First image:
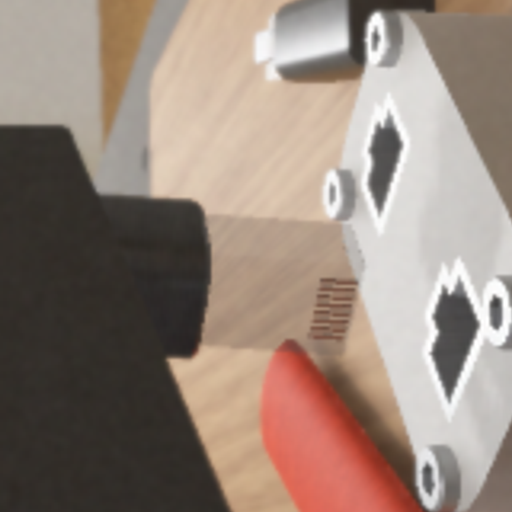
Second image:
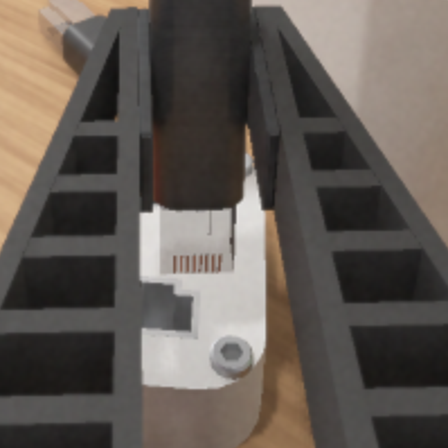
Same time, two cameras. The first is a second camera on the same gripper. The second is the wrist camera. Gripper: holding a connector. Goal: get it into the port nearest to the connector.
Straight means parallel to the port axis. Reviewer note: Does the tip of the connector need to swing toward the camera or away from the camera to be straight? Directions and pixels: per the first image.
The tip needs to swing 3° away from the camera.

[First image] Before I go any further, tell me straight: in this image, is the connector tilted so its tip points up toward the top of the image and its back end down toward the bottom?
No

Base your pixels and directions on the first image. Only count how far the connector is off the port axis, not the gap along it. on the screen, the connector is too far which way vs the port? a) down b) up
b

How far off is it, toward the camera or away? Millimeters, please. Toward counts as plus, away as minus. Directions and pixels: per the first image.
+4.6 mm
